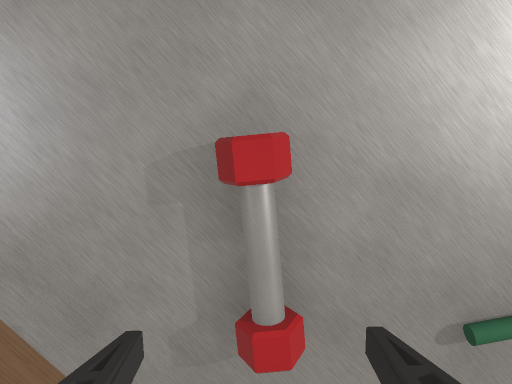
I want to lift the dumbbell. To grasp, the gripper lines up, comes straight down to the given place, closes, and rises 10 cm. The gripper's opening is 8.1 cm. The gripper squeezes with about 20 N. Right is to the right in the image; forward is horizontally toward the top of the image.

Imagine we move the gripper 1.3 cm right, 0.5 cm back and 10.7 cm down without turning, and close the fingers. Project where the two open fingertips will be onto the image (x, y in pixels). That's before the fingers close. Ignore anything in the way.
(212, 255) and (333, 253)

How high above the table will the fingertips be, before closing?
3.3 cm

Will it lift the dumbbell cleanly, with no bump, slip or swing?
No.

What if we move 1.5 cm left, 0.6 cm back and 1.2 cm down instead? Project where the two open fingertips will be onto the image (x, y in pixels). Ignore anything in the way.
(114, 339) and (317, 336)

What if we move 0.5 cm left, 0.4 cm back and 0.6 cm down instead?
(135, 345) and (347, 341)

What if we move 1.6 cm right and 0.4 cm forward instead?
(187, 333) and (410, 329)

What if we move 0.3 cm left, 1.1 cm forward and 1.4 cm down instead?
(145, 296) and (348, 293)

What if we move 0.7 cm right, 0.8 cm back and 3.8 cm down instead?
(182, 311) and (352, 309)

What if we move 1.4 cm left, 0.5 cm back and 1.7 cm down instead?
(124, 330) and (318, 327)
